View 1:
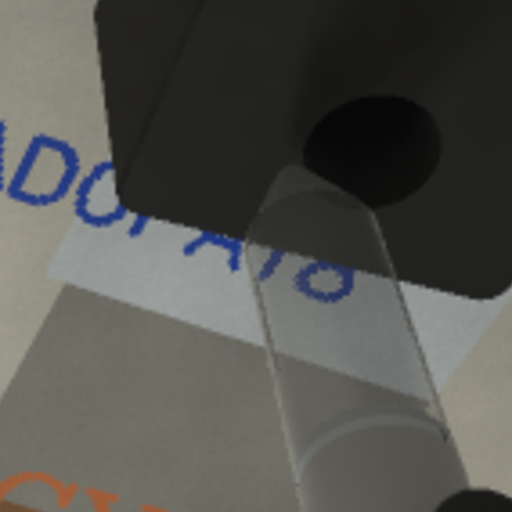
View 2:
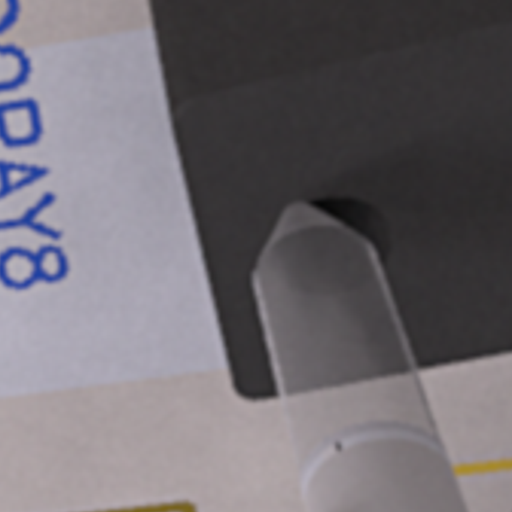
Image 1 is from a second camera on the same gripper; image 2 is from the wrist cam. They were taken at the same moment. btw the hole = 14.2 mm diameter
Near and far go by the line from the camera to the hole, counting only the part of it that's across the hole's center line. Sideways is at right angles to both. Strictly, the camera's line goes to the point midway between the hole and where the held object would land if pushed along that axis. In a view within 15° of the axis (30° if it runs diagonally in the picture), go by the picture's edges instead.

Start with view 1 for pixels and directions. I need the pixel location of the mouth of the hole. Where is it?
(371, 153)
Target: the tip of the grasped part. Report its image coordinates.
(292, 177)
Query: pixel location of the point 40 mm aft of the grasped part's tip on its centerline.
(370, 448)
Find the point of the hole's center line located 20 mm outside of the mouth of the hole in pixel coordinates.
(414, 269)
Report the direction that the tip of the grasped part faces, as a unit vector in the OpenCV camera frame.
[0.05, -0.58, 0.81]
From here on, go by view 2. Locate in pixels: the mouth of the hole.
(330, 246)
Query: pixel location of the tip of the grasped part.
(298, 214)
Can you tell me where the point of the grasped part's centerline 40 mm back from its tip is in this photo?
(370, 459)
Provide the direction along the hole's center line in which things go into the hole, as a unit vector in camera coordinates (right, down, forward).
[0.05, -0.58, 0.81]
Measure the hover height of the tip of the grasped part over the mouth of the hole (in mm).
3.6 mm
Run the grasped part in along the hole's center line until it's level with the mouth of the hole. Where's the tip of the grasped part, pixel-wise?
(293, 197)
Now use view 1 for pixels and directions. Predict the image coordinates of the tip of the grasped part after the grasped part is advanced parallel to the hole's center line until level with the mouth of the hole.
(287, 158)
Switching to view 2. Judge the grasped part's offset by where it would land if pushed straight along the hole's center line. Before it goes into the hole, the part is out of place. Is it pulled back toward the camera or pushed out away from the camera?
Pulled back
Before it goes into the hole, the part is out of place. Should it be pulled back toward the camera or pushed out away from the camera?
Pushed out
